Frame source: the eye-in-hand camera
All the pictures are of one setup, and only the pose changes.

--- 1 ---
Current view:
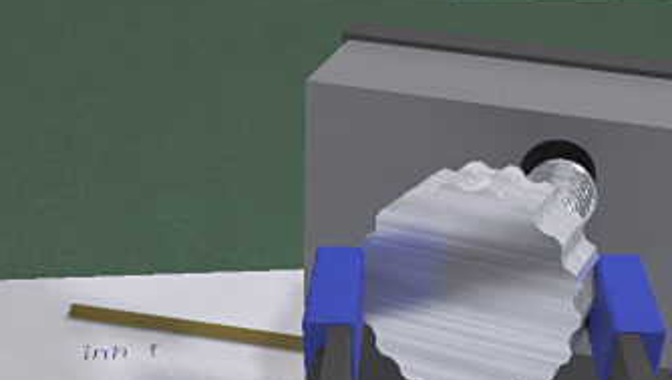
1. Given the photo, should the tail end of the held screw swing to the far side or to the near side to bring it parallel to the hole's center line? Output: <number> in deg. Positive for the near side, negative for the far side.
-4
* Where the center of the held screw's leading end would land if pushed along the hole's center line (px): [565, 173]

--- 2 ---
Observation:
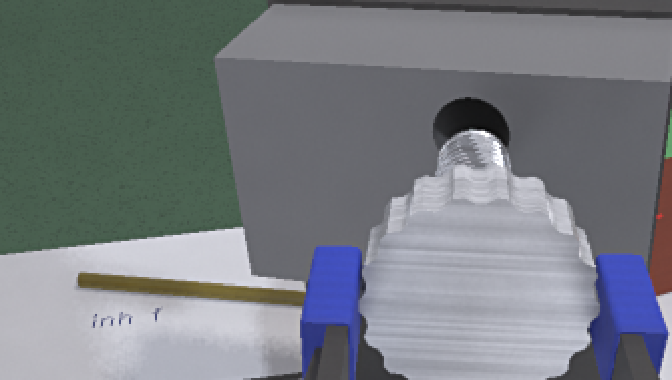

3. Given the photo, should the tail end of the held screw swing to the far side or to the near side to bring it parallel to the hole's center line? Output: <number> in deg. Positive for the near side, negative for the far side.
-9
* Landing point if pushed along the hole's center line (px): [480, 146]
